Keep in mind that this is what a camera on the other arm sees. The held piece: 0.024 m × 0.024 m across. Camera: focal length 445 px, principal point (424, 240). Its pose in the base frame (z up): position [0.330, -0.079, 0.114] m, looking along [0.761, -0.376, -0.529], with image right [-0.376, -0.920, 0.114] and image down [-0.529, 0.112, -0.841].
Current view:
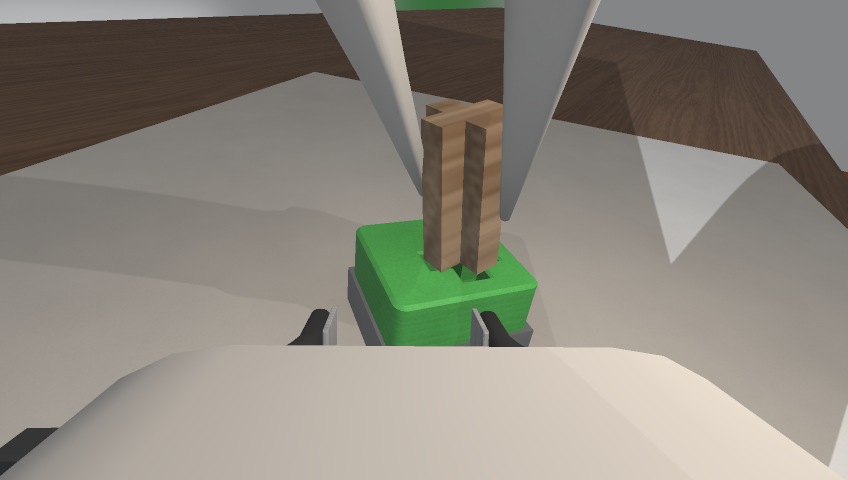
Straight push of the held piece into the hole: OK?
Not yet. Swing the held piece's tail end 7° to the right and 4° away from the viewer, pivoting on its tip. Roll it 16° clockwise, as seen from its tail end. Then slide it straight in.

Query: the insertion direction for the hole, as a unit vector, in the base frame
[0.00, 0.00, -1.00]

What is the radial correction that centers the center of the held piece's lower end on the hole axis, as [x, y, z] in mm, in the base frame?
[0.0, 0.0, 0.0]

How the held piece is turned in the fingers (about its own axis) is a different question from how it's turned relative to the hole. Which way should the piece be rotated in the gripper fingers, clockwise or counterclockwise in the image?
Counterclockwise

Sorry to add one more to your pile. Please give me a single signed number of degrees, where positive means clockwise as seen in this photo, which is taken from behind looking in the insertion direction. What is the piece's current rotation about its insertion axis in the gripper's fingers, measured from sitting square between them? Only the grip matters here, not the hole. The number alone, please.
29

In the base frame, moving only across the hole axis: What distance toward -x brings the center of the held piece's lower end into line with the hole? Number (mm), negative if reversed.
0.0
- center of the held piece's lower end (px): (461, 251)
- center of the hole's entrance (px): (460, 256)
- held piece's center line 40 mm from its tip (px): (465, 133)
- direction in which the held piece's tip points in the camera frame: [0.02, 0.82, 0.57]
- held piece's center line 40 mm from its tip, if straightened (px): (483, 131)
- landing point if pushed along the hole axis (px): (460, 256)
